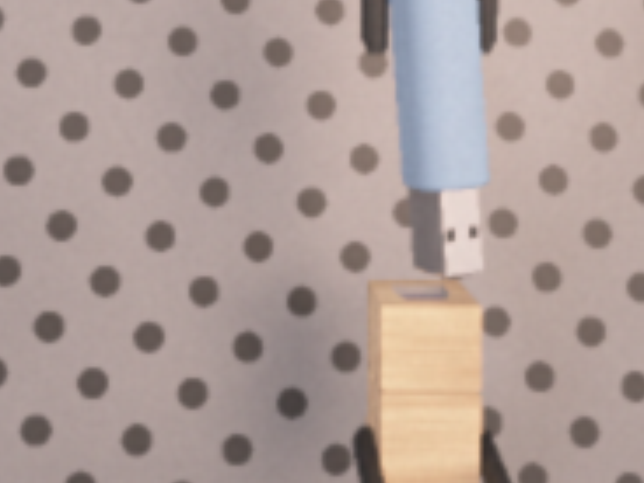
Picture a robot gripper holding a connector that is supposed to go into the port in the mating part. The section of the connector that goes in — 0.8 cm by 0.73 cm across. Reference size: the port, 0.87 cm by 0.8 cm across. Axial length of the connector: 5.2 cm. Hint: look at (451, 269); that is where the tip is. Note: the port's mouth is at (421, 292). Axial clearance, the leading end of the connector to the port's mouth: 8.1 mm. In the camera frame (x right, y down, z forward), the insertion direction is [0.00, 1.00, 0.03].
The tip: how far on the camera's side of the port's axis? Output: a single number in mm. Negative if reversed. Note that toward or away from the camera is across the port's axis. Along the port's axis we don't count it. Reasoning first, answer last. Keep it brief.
Tip at (451, 269), port at (421, 292)
Gap along the axis ≈ 8.1 mm
Pushed straight in, it lands at (450, 327)
Its miss has a component of 32.8 px nearer to the camera
Scale that way ≈ 1.97 px/mm
Offset = 32.8 / 1.97 = 16.6 mm
=> 16.6
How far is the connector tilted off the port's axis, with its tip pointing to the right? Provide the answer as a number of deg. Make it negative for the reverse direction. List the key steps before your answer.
Tip at (451, 269)
30 mm back along its center line: (436, 56)
If it were straight, that would be at (453, 55)
The difference has a component of 17.1 px to the left
At about 7.38 px/mm, that's 17.1 / 7.38 = 2.3 mm
Its rear end leans asin(2.3 / 30) = 4° that way, so its tip points to the right
=> 4
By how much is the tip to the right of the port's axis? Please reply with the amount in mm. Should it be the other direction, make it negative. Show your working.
Tip at (451, 269), port at (421, 292)
Gap along the axis ≈ 8.1 mm
Pushed straight in, it lands at (450, 327)
Its miss has a component of 29.5 px to the right
Scale that way ≈ 6.89 px/mm
Offset = 29.5 / 6.89 = 4.3 mm
=> 4.3
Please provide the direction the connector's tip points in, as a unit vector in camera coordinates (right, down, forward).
[0.07, 1.00, 0.01]
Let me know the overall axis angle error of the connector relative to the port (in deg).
4°
